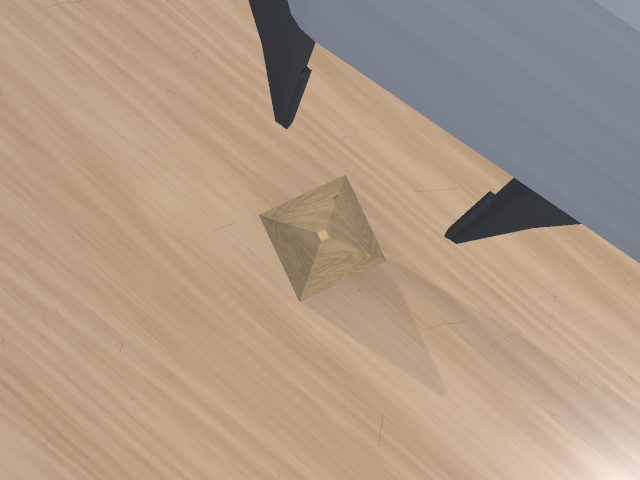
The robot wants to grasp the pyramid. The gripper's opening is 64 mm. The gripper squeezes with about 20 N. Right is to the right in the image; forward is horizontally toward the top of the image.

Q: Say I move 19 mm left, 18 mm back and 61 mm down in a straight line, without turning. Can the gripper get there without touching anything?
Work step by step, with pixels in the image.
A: Path of the gripper's tip: (367, 179) to (312, 236)
Height above the table: 36 mm to -25 mm
After 39 mm, a finger hits the table at (402, 259).
Answer: No.
